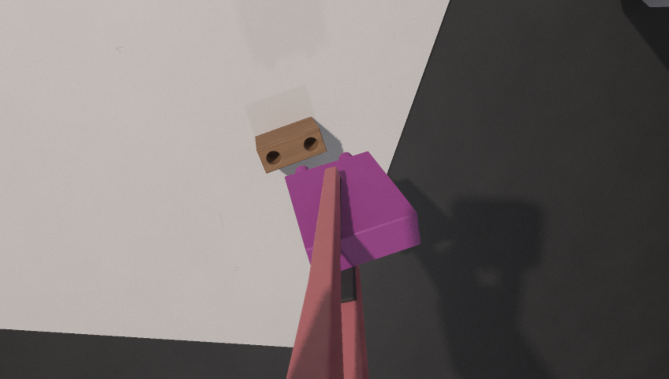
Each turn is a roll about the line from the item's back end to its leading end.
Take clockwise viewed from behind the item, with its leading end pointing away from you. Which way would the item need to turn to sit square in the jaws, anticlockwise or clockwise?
Anticlockwise
